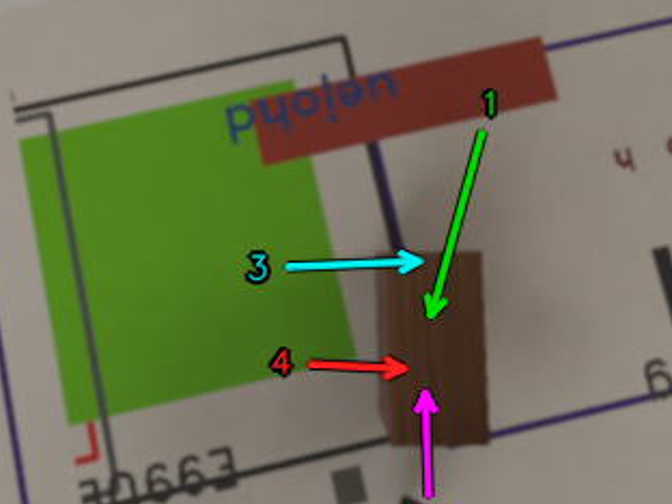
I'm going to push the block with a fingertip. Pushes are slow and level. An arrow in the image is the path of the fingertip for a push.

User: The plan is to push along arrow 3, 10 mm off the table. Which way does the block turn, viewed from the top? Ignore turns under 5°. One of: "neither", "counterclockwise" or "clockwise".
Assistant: clockwise

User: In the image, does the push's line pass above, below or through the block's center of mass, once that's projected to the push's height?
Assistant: Above it

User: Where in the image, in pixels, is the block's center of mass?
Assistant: (425, 337)

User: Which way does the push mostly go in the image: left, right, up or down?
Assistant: right
